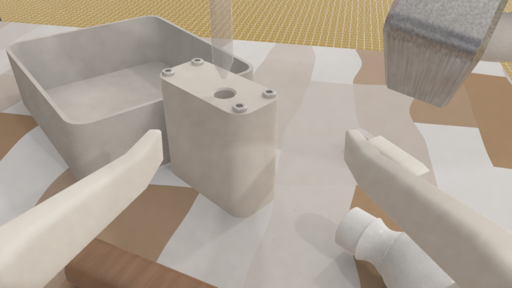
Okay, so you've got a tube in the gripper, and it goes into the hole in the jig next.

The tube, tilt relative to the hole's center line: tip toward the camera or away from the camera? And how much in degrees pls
0 degrees
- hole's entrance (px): [224, 93]
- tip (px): [223, 78]
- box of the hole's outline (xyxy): [213, 88, 234, 97]
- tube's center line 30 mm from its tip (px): [221, 14]
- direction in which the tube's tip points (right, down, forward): [0.00, 0.83, 0.55]
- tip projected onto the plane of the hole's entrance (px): [224, 93]
